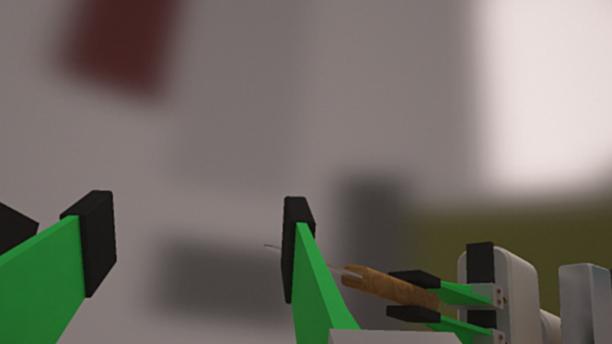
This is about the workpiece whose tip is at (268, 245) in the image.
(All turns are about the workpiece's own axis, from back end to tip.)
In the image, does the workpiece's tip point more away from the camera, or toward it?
toward
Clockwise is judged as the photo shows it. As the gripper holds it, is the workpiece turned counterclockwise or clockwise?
clockwise
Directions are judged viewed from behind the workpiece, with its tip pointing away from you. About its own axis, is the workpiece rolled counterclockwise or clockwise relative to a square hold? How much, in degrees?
11 deg counterclockwise
